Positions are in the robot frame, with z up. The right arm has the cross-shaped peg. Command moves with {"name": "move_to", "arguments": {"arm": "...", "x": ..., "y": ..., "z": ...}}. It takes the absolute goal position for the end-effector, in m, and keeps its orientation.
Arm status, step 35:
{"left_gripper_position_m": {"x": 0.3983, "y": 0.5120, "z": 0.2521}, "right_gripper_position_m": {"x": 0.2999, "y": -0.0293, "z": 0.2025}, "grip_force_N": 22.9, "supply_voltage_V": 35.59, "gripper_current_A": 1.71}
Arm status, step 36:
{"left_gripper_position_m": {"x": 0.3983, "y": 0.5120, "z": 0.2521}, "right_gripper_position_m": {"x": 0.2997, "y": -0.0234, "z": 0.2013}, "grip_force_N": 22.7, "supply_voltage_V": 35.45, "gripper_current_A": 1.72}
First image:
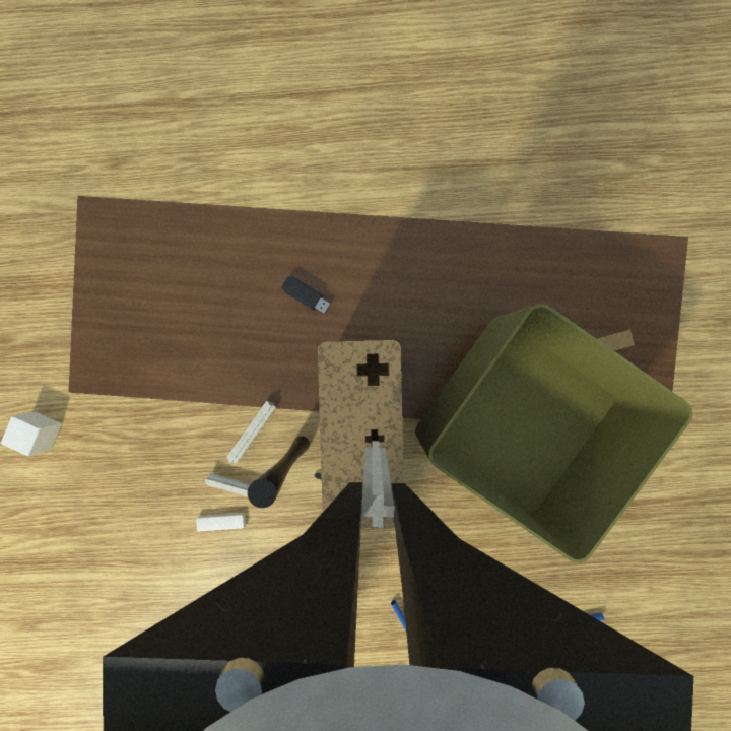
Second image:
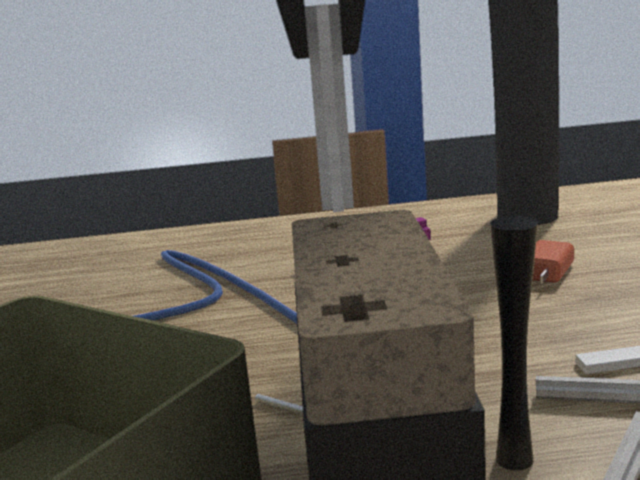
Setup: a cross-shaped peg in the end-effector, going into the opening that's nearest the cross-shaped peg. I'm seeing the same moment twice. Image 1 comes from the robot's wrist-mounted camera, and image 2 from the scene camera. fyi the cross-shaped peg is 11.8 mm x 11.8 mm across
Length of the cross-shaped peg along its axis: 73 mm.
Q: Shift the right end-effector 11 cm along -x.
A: {"name": "move_to", "arguments": {"arm": "right", "x": 0.1897, "y": -0.0234, "z": 0.2013}}
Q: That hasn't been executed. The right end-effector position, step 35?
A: {"x": 0.2999, "y": -0.0293, "z": 0.2025}
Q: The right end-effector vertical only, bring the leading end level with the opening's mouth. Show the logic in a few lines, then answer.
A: Now at {"x": 0.2997, "y": -0.0234, "z": 0.2013}
Move by {"x": 0.0000, "y": 0.0000, "z": -0.0207}
x: 0.2997 + 0.0000 = 0.2997
y: -0.0234 + 0.0000 = -0.0234
z: 0.2013 - 0.0207 = 0.1806
Answer: {"name": "move_to", "arguments": {"arm": "right", "x": 0.2997, "y": -0.0234, "z": 0.1806}}
